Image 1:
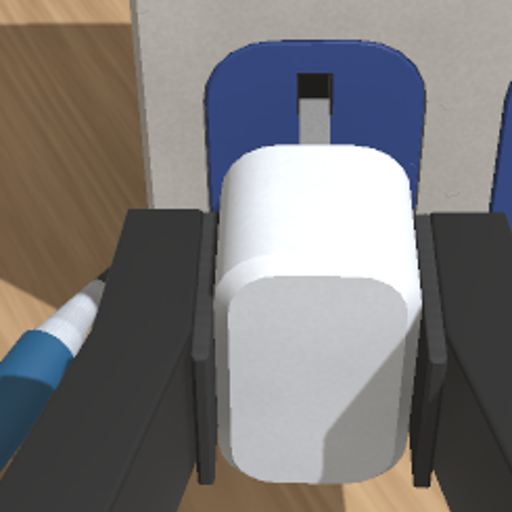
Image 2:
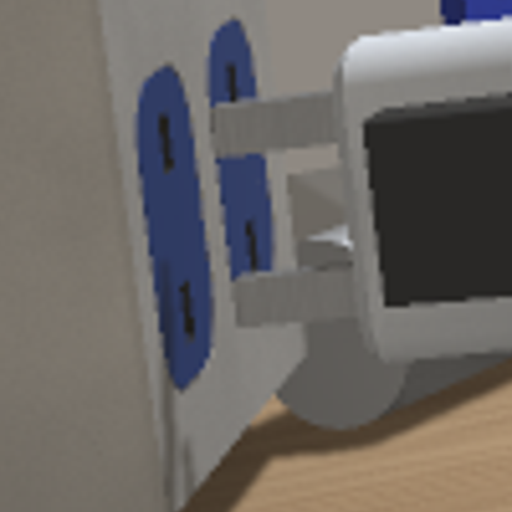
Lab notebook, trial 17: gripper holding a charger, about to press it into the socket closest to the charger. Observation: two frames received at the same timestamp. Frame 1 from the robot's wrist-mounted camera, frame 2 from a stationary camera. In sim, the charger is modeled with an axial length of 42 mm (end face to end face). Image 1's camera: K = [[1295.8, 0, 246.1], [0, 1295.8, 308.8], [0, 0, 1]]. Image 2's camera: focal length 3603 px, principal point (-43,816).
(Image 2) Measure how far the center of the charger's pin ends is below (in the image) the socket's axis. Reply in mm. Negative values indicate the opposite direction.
-0.8
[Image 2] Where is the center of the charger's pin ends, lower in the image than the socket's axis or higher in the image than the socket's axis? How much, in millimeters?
Higher, 0.8 mm
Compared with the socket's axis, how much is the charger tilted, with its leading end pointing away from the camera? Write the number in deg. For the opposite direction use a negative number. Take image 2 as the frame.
1
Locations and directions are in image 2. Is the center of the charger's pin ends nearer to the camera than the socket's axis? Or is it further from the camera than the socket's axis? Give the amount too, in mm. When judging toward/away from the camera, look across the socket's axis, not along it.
Nearer, 0.5 mm
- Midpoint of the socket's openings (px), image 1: (313,157)
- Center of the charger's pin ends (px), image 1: (312,179)
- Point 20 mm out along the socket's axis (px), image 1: (316,243)
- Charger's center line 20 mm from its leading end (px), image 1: (313,269)
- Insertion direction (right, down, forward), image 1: [0.02, -0.69, 0.73]
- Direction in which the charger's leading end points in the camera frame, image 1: [0.03, -0.68, 0.74]
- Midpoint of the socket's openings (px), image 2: (176,228)
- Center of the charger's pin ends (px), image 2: (225,217)
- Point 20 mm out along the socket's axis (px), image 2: (329,212)
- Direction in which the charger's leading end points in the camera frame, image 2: [-0.95, 0.06, 0.31]
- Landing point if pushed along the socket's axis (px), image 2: (175,222)
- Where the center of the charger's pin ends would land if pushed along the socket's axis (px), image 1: (311,152)
